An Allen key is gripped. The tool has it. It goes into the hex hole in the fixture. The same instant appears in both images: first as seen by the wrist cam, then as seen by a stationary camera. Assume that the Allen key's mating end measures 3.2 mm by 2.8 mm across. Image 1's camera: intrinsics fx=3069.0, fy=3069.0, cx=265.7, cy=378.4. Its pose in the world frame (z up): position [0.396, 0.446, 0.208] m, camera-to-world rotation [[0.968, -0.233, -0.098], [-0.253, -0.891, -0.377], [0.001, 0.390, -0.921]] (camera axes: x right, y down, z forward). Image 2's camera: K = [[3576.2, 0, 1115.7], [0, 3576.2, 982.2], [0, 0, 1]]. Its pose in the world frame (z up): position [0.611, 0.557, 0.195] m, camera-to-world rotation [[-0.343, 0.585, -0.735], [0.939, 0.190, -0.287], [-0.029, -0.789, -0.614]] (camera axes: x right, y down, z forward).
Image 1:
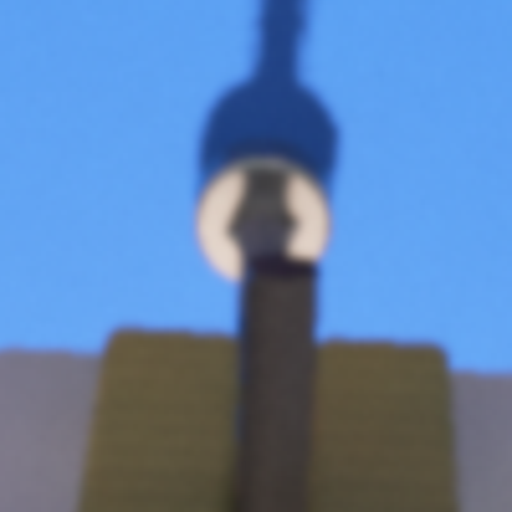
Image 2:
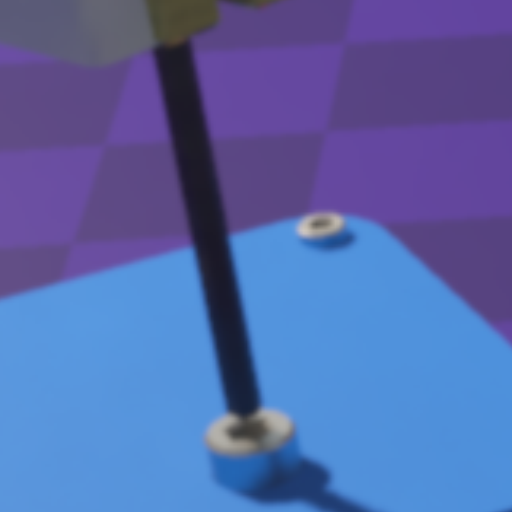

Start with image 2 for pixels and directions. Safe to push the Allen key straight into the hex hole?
Not yet. Turn the Allen key 20° clockwise, as seen from its back end. Then push it straight in.
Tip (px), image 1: (263, 238)
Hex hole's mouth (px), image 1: (263, 226)
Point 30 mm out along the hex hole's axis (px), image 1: (262, 444)
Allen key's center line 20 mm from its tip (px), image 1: (262, 377)
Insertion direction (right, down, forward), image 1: [0.00, -0.39, 0.92]
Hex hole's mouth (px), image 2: (249, 429)
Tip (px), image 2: (245, 411)
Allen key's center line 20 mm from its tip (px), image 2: (202, 197)
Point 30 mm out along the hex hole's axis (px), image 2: (183, 103)
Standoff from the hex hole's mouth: 1.7 mm
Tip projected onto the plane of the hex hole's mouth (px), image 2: (248, 429)
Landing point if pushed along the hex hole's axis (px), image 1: (263, 227)
